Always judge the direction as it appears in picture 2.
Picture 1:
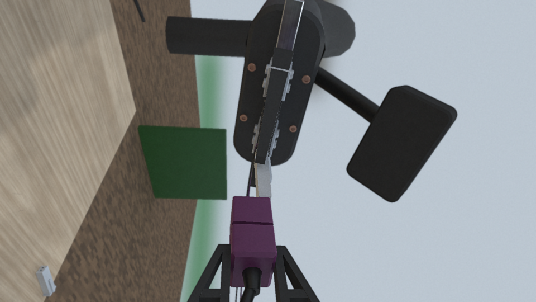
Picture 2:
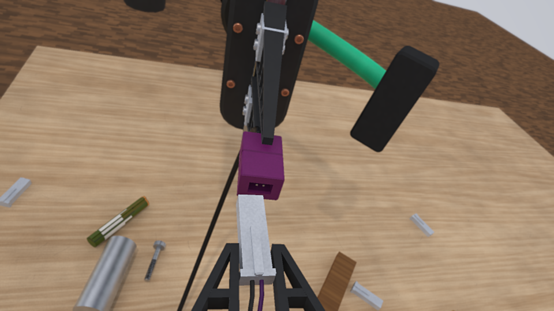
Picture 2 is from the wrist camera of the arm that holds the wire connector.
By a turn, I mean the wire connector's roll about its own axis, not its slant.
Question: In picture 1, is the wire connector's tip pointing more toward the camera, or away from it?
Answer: Toward
